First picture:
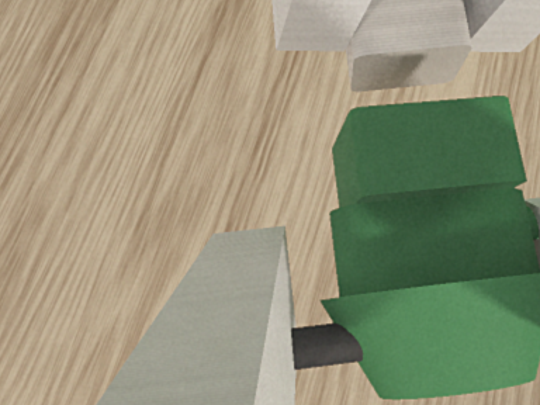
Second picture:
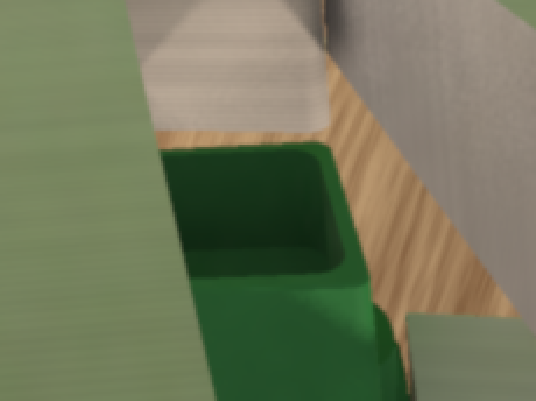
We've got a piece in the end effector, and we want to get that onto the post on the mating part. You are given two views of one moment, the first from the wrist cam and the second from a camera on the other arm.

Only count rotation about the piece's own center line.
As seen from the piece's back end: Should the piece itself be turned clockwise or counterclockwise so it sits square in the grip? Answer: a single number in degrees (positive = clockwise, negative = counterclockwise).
-7
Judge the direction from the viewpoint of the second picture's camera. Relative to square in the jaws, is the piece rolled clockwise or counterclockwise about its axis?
counterclockwise
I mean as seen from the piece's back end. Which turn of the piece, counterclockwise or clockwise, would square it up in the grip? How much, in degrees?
7° counterclockwise
